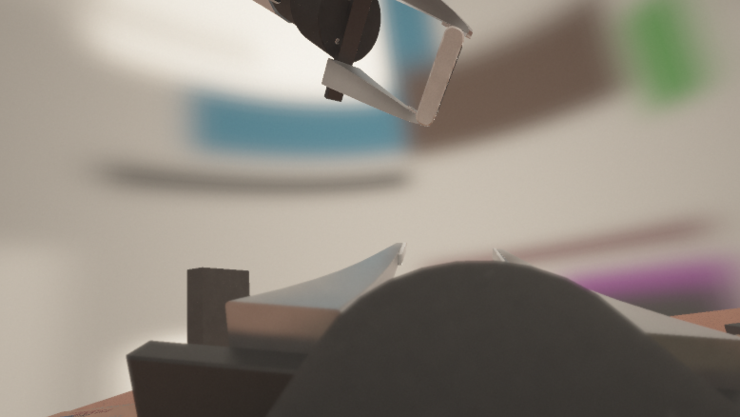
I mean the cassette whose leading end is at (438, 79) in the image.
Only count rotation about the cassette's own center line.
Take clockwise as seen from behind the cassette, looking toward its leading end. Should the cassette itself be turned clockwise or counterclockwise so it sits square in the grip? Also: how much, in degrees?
counterclockwise, 4.9°
